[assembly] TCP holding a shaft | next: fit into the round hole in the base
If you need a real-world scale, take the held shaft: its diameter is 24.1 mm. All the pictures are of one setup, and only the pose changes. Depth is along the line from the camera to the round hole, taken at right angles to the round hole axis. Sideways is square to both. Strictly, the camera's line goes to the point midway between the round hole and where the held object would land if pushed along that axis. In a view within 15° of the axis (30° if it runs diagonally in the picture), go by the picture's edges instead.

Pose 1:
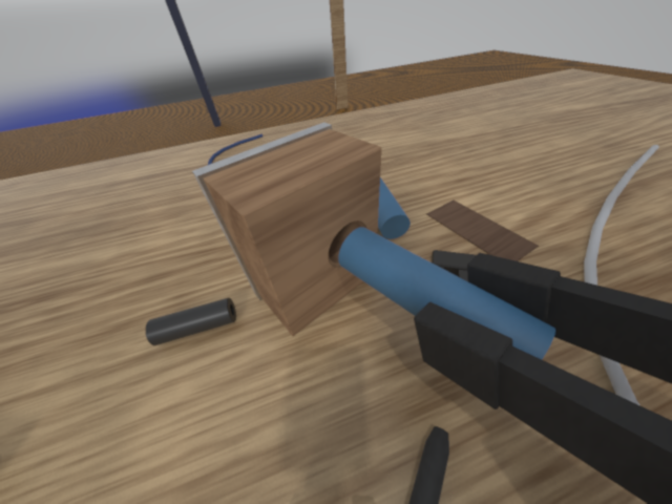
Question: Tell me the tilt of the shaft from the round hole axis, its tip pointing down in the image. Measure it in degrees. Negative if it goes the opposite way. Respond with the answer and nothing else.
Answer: 3.7
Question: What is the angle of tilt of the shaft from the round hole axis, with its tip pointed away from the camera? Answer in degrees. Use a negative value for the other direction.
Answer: -3.0
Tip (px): [354, 247]
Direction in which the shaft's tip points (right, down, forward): [-0.71, -0.46, 0.53]
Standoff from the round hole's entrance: 6.1 mm

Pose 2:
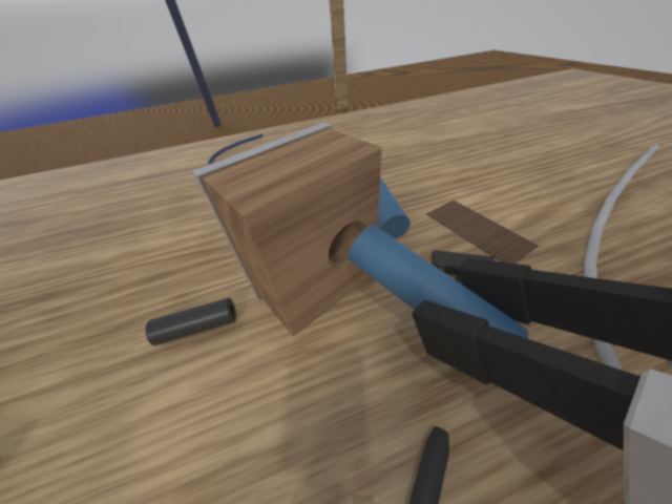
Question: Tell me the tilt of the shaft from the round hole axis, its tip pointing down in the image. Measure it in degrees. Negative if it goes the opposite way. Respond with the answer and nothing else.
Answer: -1.4
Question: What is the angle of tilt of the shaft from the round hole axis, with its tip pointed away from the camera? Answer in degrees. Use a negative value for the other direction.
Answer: -16.9
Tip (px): [361, 242]
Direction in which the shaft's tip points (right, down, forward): [-0.76, -0.58, 0.31]
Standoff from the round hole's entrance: 3.7 mm

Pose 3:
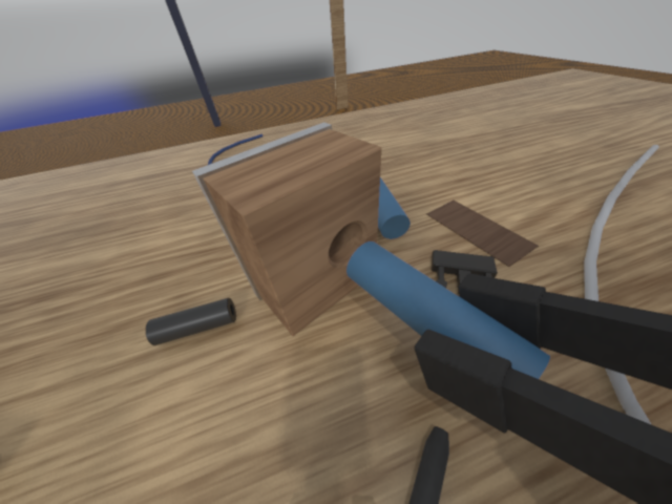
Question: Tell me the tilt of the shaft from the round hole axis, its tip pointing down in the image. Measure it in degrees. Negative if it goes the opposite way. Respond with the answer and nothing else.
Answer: 0.0
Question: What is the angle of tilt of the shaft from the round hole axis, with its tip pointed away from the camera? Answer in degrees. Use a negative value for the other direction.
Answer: 0.0
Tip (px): [362, 260]
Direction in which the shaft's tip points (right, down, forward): [-0.65, -0.50, 0.57]
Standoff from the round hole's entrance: 9.4 mm

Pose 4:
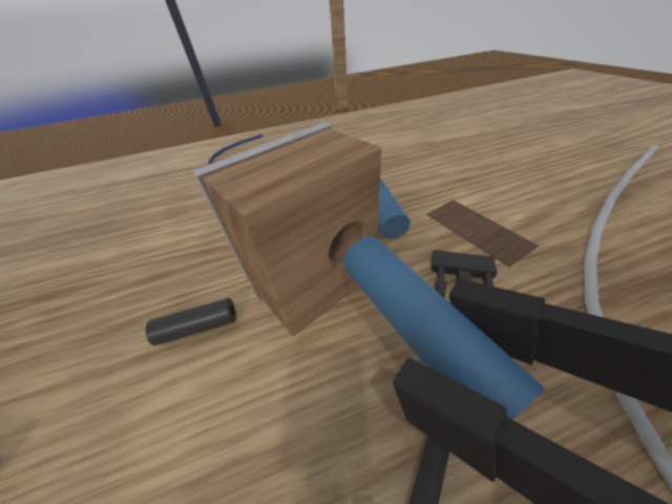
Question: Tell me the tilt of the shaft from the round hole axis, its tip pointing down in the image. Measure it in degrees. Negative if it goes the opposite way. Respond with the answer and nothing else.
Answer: -8.4
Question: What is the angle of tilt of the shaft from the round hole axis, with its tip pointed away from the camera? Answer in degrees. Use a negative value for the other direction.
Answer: 6.6
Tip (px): [362, 255]
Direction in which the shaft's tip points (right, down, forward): [-0.50, -0.58, 0.65]
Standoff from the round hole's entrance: 10.9 mm

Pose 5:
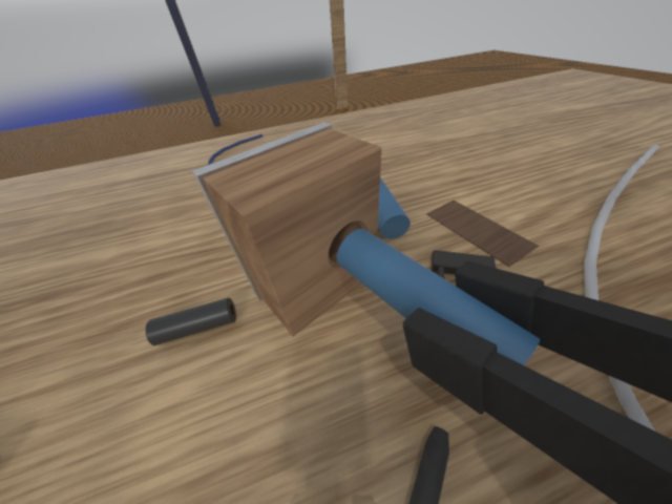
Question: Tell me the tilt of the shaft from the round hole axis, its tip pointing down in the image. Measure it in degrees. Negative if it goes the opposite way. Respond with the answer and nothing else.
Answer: 0.0
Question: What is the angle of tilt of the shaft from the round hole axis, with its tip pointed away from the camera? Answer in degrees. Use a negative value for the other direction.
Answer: 0.0
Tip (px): [353, 248]
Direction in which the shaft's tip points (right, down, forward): [-0.65, -0.50, 0.57]
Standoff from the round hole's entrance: 3.8 mm
